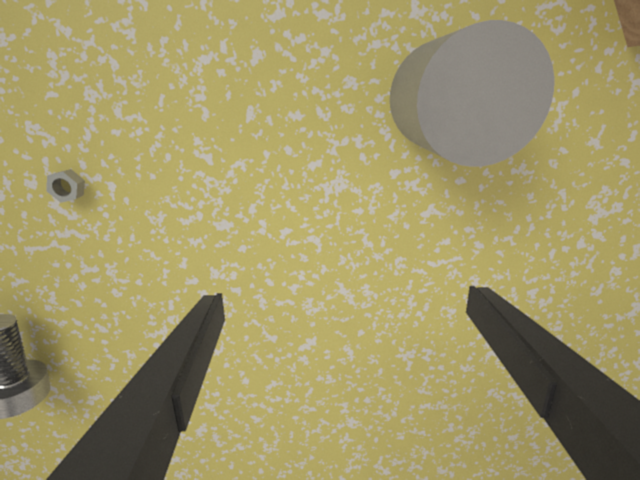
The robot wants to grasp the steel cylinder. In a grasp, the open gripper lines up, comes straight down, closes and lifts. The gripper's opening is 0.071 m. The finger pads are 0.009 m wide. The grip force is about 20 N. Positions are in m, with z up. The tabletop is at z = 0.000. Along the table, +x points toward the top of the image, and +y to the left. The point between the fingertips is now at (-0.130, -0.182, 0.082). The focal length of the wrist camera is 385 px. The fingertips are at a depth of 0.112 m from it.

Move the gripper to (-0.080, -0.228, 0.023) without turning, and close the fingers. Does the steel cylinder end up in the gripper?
Yes

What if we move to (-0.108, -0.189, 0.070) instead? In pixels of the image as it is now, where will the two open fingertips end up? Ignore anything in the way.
(250, 219) and (484, 213)

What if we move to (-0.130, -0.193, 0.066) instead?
(267, 279) and (480, 273)

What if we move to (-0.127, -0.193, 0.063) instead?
(268, 266) and (478, 260)

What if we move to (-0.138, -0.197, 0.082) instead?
(276, 328) and (511, 321)

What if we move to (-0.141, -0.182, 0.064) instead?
(237, 306) and (441, 300)

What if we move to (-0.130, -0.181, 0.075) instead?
(224, 293) and (453, 287)
